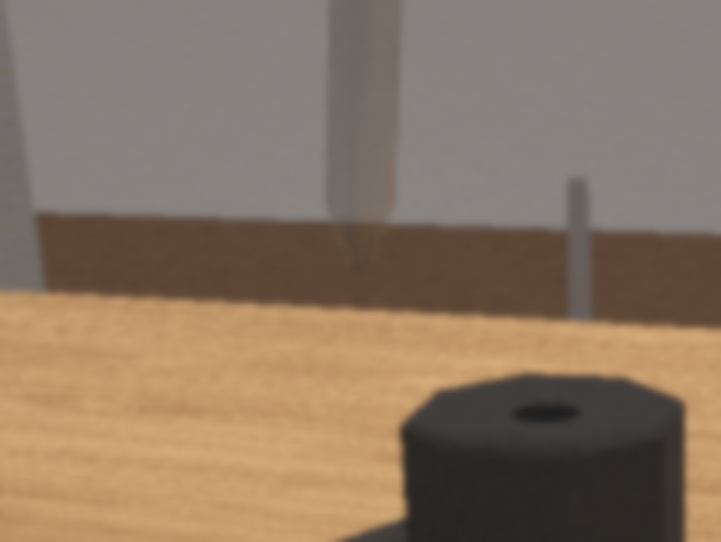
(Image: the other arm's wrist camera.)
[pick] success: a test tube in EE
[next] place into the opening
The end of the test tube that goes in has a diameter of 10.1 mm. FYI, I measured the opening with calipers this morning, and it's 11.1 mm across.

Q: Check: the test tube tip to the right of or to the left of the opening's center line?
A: left
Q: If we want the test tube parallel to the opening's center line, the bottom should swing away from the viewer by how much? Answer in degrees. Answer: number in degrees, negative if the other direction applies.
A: 1.1
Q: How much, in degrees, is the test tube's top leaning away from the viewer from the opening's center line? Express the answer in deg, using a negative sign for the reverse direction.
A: 1.1
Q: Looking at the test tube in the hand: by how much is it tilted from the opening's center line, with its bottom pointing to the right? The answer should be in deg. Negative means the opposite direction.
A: -5.3
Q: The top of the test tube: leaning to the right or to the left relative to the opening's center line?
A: right
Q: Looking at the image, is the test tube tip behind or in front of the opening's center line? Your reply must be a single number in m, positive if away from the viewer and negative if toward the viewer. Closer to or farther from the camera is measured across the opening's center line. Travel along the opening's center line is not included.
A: -0.0107
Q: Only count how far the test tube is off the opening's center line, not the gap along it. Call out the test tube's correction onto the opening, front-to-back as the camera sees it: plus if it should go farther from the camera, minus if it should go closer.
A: +10.7 mm
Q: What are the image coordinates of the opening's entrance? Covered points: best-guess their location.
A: (546, 413)
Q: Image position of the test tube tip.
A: (358, 268)
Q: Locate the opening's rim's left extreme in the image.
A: (511, 414)
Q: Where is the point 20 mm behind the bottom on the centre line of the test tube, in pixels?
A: (362, 128)
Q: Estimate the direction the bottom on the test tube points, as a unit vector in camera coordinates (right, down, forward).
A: [-0.04, 0.92, 0.40]
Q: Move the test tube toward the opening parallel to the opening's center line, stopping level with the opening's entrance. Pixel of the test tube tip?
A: (370, 441)
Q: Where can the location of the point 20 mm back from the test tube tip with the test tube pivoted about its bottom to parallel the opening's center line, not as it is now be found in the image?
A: (349, 128)
